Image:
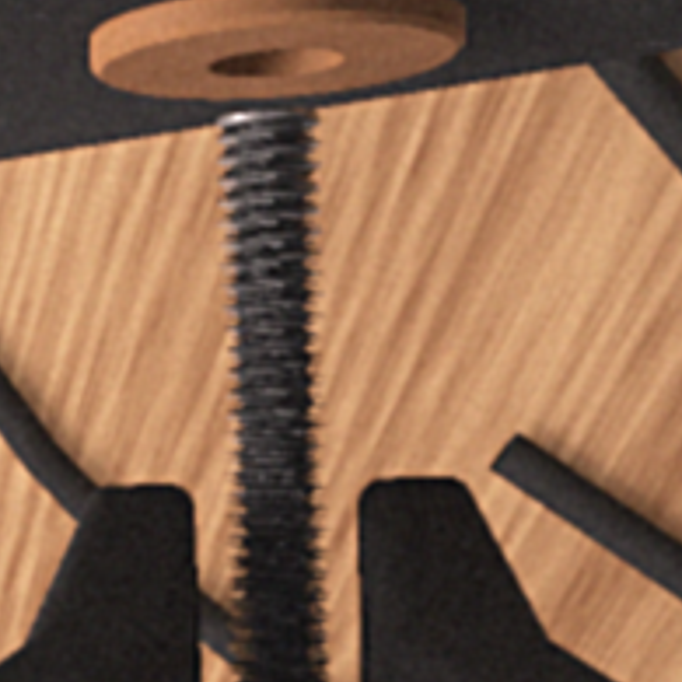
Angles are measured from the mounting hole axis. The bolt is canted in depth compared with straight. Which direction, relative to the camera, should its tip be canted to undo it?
Away from the camera
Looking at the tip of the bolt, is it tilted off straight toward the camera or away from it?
Toward
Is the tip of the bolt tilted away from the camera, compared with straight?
No
